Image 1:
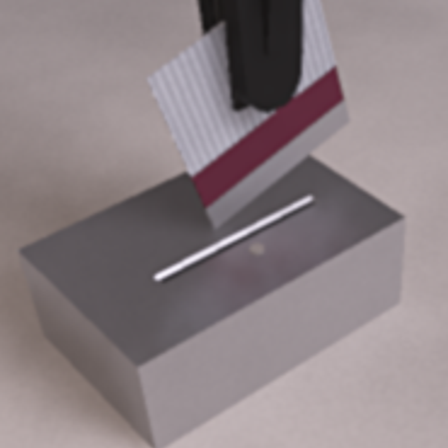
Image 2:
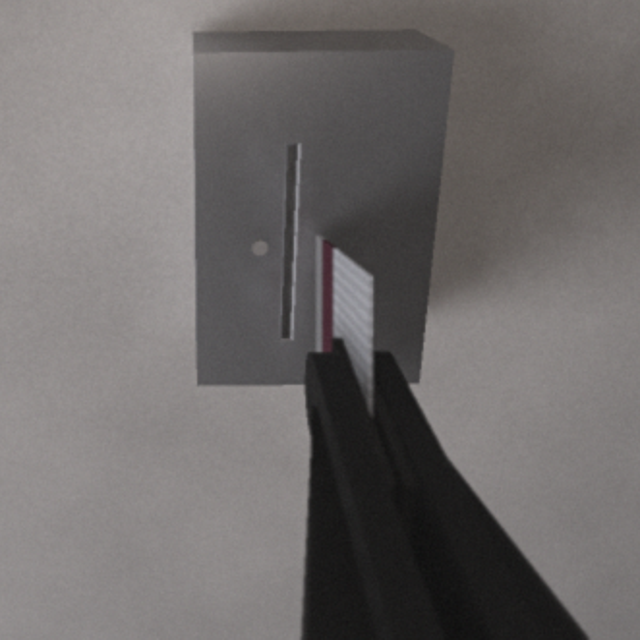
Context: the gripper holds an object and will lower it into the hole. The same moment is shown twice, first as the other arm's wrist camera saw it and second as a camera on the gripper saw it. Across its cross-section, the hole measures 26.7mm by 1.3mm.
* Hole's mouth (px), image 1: [240, 237]
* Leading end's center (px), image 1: [283, 173]
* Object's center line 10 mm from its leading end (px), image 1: [264, 118]
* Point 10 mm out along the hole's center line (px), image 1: [234, 177]
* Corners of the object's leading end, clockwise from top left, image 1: [215, 224], [345, 121], [347, 123], [218, 226]
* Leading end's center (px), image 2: [318, 337]
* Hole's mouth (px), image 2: [289, 246]
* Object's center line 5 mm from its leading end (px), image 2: [326, 348]
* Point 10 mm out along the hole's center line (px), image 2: [300, 282]
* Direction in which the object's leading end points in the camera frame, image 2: [-0.02, -0.09, 1.00]
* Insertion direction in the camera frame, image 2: [0.00, -0.34, 0.94]
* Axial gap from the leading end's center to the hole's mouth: 4.0 mm
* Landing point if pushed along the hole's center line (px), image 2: [313, 321]
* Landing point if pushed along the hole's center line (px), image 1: [284, 196]
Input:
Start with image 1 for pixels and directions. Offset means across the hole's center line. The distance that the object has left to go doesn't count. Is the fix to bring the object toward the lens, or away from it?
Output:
Toward the lens, 9.2 mm.
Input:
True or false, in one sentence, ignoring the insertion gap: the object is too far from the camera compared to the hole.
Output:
True, it is too far from the camera.
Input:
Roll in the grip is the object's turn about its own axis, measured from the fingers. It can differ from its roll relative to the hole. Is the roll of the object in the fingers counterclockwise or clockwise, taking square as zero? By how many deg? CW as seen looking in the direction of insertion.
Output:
0 degrees
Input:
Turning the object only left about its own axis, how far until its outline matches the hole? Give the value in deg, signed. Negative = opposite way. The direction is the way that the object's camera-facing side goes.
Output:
0
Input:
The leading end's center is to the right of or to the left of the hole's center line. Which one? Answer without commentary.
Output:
Right
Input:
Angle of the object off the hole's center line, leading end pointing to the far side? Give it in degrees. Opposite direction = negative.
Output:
8
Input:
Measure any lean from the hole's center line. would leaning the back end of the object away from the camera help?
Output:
yes
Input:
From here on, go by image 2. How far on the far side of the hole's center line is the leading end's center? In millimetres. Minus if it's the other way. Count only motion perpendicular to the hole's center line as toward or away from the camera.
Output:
11.3
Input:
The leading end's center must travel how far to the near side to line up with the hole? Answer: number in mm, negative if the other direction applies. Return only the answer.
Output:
11.3
